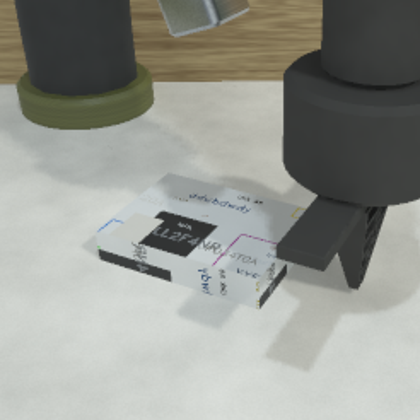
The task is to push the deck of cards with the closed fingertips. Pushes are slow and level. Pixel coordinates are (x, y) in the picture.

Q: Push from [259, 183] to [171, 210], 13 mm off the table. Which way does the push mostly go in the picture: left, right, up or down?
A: left

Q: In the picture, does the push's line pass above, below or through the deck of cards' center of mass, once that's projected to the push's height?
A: Above it

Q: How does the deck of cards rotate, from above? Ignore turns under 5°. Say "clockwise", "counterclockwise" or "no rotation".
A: counterclockwise
